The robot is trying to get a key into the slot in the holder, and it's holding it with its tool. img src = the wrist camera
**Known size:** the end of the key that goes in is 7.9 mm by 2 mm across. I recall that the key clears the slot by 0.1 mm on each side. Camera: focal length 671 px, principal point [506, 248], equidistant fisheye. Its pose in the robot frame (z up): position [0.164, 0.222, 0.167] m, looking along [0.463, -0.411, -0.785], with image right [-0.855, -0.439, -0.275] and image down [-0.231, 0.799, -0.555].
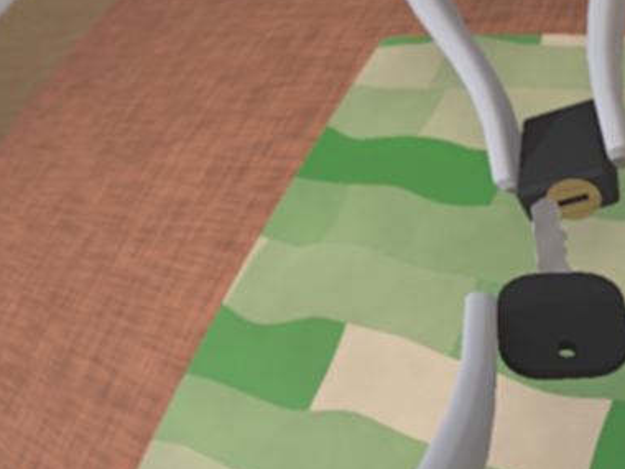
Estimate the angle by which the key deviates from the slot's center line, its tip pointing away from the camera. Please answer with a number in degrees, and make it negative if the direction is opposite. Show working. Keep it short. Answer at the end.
Tip at [547, 201]
50 mm back along its center line: [568, 362]
If it were straight, that would be at [540, 375]
The difference has a component of 11.8 px nearer to the camera
At about 2.87 px/mm, that's 11.8 / 2.87 = 4.1 mm
Its rear end leans asin(4.1 / 50) = 5° that way, so its tip points further from the camera
Final answer: 5
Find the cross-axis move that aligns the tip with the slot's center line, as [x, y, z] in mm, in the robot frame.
[-5.4, -1.8, -4.6]
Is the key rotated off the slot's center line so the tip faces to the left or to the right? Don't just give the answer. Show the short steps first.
Tip at [547, 201]
50 mm back along its center line: [568, 362]
If it were straight, that would be at [540, 375]
The difference has a component of 27.6 px to the right
At about 5.22 px/mm, that's 27.6 / 5.22 = 5.3 mm
Its rear end leans asin(5.3 / 50) = 6° that way, so its tip points to the left
Final answer: Left
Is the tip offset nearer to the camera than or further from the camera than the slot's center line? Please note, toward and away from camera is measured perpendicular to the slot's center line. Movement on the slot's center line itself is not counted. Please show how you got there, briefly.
Tip at [547, 201], slot at [573, 200]
Gap along the axis ≈ 4.3 mm
Pushed straight in, it lands at [547, 189]
Its miss has a component of 9.9 px nearer to the camera
Scale that way ≈ 2.99 px/mm
Offset = 9.9 / 2.99 = 3.3 mm
Final answer: Nearer
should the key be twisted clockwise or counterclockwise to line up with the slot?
counterclockwise
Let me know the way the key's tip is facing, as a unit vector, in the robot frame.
[0.53, -0.82, -0.21]
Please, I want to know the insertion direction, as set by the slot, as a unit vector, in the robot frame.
[0.43, -0.89, -0.16]
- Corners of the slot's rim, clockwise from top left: [556, 201], [587, 192], [590, 199], [559, 207]
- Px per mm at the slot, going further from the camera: 3.0
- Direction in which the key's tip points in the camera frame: [-0.04, -0.66, 0.75]
